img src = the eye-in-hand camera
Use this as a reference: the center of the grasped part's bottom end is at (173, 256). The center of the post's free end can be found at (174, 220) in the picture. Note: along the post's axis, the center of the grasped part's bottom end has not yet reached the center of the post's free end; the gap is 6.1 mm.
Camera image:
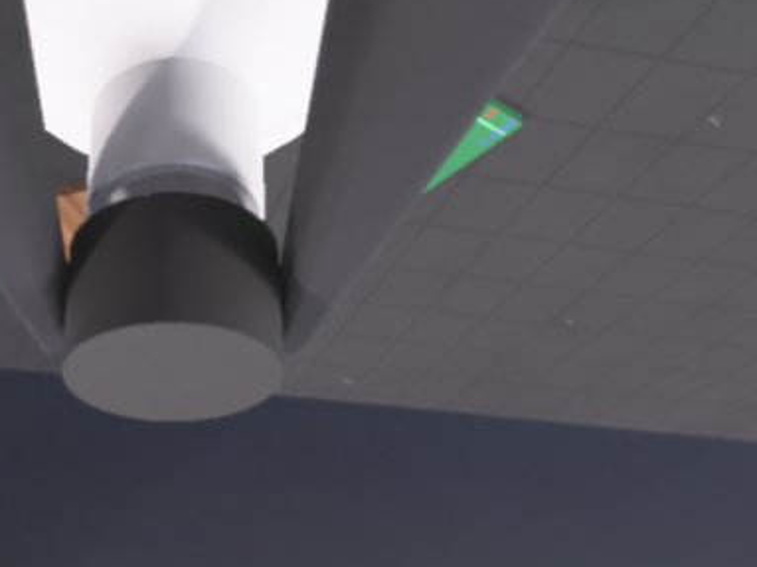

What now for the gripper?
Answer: It's lined up and straight, so slide it straight on.

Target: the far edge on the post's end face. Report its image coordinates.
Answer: (174, 267)

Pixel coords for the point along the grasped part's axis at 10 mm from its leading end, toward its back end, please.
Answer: (172, 317)

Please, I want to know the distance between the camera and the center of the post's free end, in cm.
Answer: 13.3 cm

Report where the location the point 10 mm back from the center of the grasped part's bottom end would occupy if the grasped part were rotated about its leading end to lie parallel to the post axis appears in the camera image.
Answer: (172, 317)

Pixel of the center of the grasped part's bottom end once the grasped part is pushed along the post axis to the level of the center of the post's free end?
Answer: (173, 221)

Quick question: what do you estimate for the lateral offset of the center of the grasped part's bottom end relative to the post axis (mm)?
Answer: 0.2
